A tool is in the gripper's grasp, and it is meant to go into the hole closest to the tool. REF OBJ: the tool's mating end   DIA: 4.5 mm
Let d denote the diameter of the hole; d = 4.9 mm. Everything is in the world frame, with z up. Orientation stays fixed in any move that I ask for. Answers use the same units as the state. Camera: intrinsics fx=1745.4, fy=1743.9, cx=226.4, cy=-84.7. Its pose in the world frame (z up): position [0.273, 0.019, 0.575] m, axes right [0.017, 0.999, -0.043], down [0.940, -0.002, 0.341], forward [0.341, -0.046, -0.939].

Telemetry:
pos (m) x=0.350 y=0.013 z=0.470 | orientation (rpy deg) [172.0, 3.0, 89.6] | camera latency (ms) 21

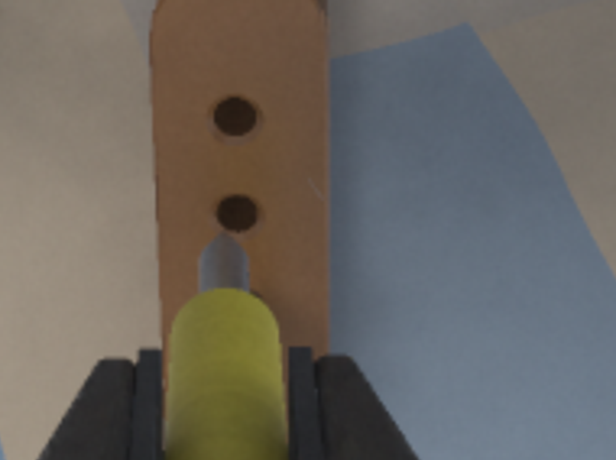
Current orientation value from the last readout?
[172.0, 3.0, 89.6]

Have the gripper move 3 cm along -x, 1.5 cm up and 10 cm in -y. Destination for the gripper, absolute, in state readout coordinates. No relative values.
x=0.320 y=-0.087 z=0.485

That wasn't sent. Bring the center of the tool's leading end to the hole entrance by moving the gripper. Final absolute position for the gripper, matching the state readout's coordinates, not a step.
x=0.353 y=0.013 z=0.439
